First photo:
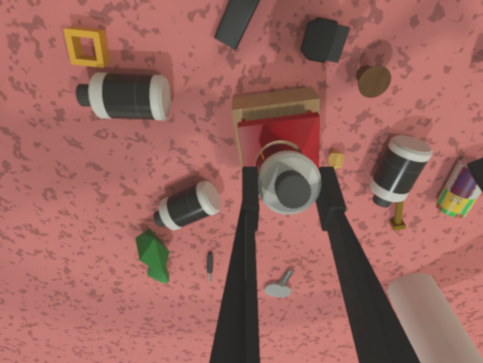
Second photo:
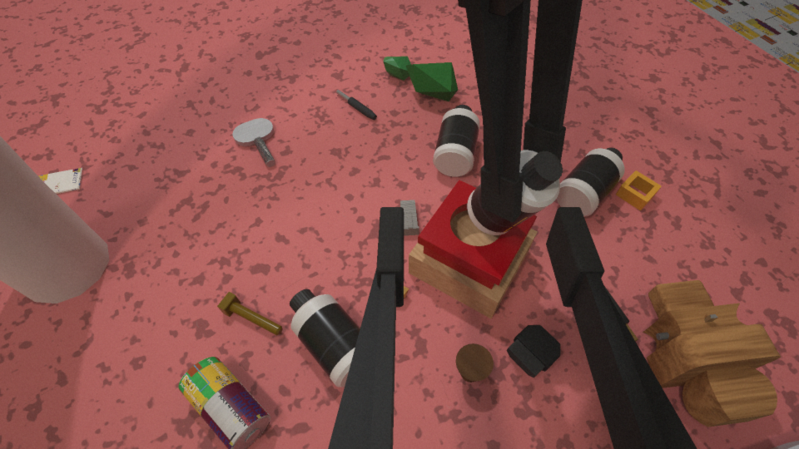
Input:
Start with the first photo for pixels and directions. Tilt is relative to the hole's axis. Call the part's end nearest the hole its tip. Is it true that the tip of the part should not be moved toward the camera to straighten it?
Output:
No
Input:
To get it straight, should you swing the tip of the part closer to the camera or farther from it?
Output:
closer
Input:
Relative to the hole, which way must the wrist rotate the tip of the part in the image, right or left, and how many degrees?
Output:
Right, 5 degrees
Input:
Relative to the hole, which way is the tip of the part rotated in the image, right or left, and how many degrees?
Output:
Left, 5 degrees
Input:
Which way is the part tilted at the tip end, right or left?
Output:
Left
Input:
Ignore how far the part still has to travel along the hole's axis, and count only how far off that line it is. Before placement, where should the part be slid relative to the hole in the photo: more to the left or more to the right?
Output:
It should be slid more to the right.
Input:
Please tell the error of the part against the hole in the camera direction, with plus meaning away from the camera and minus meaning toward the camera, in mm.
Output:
-6.1 mm
